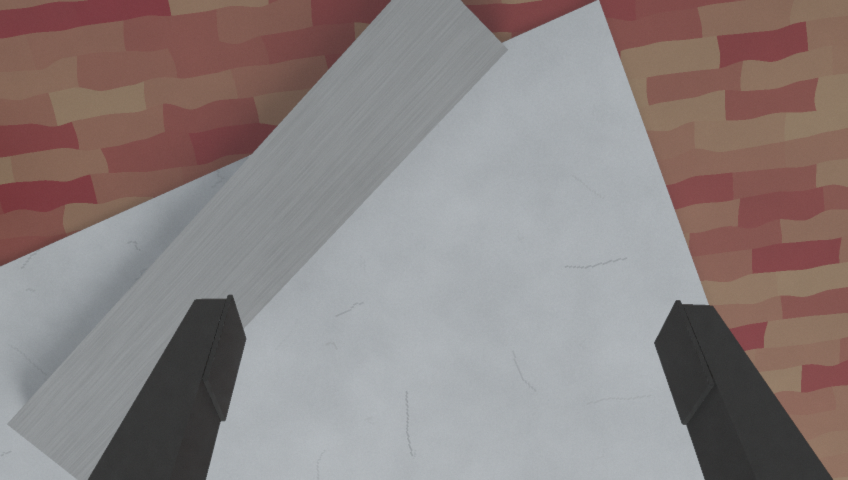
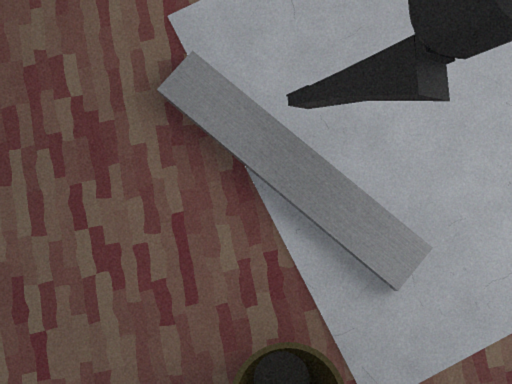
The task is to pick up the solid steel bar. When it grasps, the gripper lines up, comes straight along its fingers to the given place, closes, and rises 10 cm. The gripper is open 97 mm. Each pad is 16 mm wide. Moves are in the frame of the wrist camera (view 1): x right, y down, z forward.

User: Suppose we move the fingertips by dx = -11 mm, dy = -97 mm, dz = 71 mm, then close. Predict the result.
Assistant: The fingers miss it, and close on air.

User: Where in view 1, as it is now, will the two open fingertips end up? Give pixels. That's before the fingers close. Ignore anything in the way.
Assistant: [271, 10] and [548, 17]

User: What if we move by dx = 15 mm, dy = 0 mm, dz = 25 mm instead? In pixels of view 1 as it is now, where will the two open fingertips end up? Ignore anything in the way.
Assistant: [326, 304] and [681, 308]

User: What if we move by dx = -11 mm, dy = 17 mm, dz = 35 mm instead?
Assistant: [239, 360] and [576, 363]
